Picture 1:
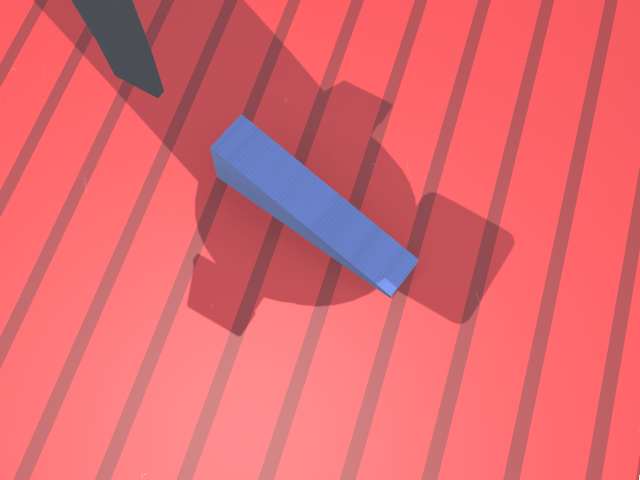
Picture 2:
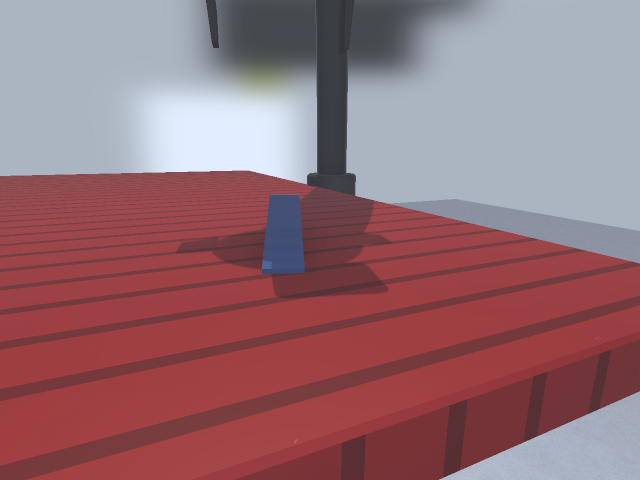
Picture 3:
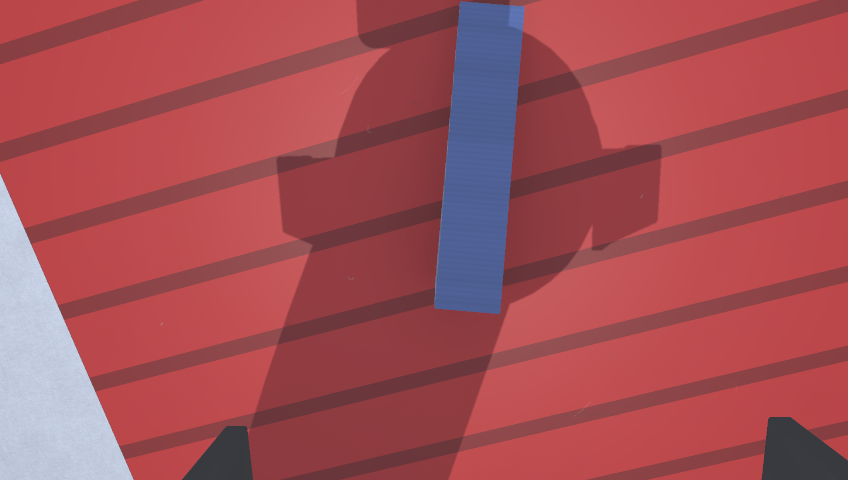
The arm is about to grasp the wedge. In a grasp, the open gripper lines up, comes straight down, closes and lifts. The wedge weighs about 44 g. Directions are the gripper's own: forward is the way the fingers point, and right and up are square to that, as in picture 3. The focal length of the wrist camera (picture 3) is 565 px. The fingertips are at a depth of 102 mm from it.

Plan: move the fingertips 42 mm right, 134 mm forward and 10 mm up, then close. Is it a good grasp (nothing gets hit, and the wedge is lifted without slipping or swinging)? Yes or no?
No
